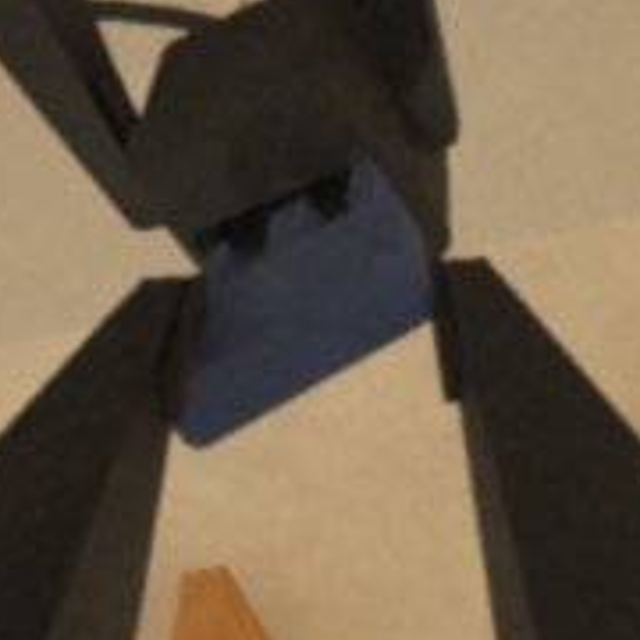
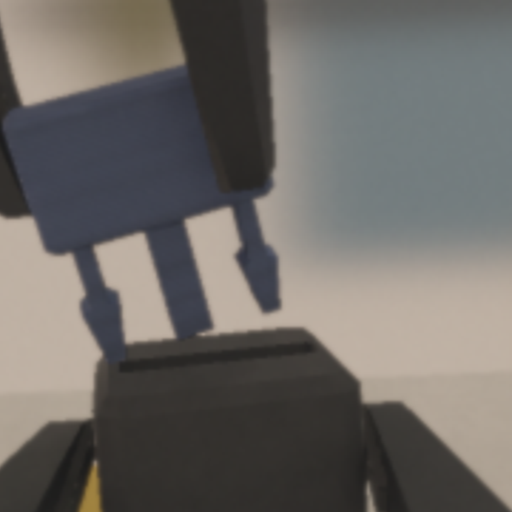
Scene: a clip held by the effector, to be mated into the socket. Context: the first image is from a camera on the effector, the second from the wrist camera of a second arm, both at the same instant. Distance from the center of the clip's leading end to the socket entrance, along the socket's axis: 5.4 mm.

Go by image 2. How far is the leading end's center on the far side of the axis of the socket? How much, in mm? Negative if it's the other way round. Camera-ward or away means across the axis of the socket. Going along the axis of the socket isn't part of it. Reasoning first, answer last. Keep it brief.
Image 2: leading end at (192, 327), socket at (218, 356)
Image 1: leading end at (301, 224), socket at (288, 217)
Let g be the gap along the axis, d the offset away from image 2's camera, and s the offset to the right in image 2
s ≈ -3.6 mm
In image 2 it looks 4.8 mm out along the axis: 0.97 g + 0.22 d = 4.8
In image 1 it looks 2.0 mm across the axis (right is positive): 0.54 d - 0.84 s = 2.0
Solving: g = 5.4 mm, d = -1.9 mm
Answer: -1.9

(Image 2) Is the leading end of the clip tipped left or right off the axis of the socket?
right

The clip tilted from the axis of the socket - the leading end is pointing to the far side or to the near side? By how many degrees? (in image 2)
14° to the far side

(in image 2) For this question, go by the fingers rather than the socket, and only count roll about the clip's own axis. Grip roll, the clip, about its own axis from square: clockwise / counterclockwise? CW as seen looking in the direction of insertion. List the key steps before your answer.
Across its leading end, its midline runs from (105, 354) to (276, 300)
Square in the fingers, that would run from (112, 334) to (276, 320)
So it's rolled about 28° counterclockwise
Answer: counterclockwise
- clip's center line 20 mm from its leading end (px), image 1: (298, 285)
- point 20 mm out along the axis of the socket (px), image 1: (275, 312)
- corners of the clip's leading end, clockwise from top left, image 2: (104, 344), (271, 292), (282, 309), (107, 364)
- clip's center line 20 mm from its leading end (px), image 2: (158, 208)
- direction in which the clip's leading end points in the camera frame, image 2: [0.20, 0.91, 0.37]
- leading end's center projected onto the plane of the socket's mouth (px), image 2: (195, 361)
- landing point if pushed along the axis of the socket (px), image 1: (304, 200)

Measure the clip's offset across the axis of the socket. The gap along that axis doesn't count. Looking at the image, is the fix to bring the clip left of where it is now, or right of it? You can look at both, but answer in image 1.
The fix is to bring it left.

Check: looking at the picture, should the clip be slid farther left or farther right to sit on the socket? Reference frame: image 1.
Farther left
